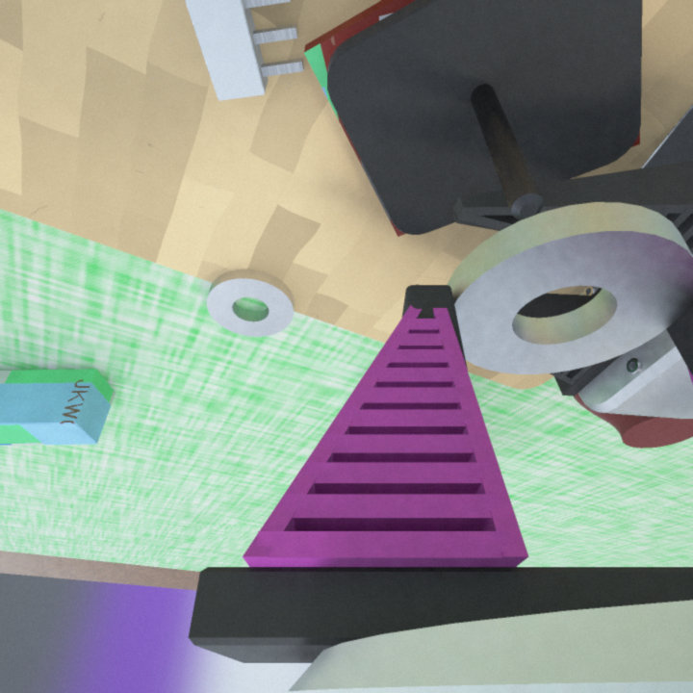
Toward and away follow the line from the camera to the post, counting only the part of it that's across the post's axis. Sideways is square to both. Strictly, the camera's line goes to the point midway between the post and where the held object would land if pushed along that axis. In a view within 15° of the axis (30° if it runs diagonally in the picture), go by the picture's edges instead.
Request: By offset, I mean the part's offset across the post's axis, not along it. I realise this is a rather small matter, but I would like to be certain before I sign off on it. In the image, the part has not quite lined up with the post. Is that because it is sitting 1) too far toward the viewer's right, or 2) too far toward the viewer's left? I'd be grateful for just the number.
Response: 2

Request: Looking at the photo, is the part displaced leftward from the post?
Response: Yes

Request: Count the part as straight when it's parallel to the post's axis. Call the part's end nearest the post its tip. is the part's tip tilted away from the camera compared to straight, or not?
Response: no

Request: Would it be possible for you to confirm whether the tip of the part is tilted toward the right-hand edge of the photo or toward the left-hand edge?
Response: It is tilted toward the right-hand edge.
